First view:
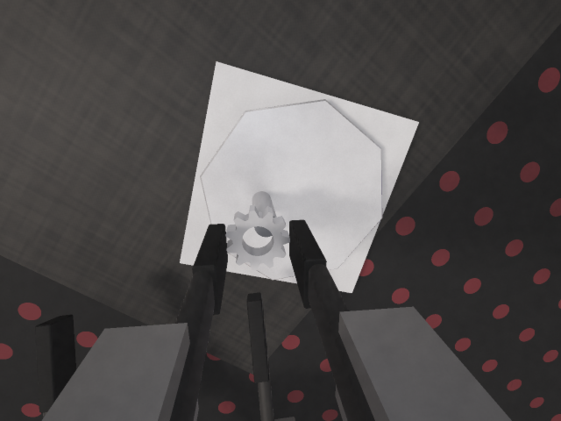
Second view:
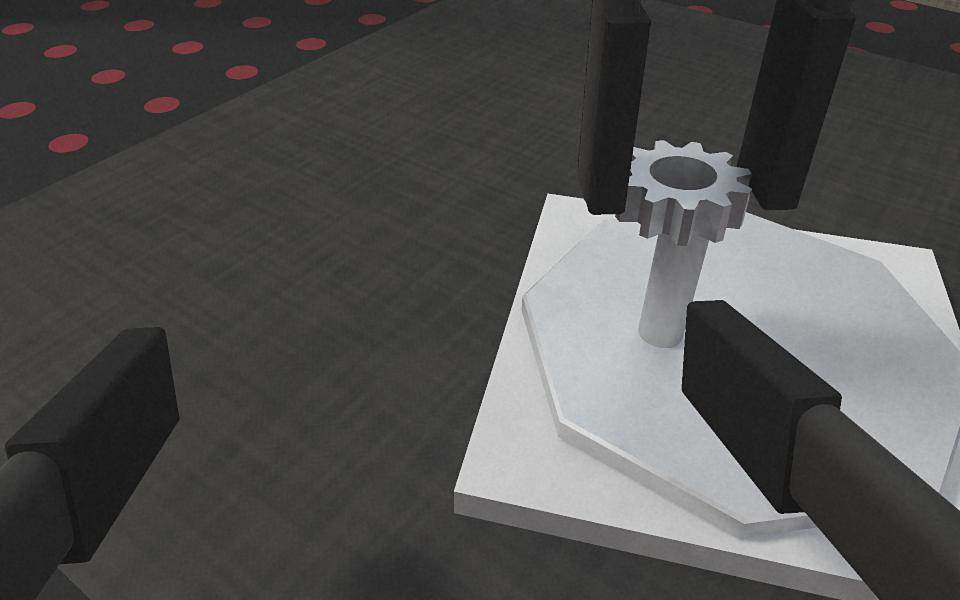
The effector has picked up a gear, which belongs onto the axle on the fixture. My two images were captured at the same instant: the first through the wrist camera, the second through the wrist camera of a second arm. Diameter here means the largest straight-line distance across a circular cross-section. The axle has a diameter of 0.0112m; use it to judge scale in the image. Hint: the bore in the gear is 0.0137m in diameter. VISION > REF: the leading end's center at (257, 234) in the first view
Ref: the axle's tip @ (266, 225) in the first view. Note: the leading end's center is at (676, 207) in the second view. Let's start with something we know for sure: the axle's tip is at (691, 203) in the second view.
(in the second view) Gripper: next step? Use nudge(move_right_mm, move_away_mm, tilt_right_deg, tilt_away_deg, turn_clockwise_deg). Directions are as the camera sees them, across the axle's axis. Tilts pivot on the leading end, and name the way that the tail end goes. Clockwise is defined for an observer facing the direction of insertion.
nudge(2.9, 4.6, 2, -1, 0)
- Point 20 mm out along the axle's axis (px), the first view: (270, 244)
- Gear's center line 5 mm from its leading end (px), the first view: (257, 238)
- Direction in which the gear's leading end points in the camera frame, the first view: [-0.08, -0.31, 0.95]
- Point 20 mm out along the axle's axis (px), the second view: (711, 120)
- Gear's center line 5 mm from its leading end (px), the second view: (680, 187)
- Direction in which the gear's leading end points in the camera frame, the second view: [0.01, 0.77, 0.64]
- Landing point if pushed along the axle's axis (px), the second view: (675, 212)
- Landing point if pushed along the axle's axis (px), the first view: (257, 233)

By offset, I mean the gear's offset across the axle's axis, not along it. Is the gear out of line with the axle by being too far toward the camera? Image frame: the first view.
No

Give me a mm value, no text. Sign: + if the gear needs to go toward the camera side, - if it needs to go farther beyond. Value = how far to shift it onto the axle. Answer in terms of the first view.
2.8
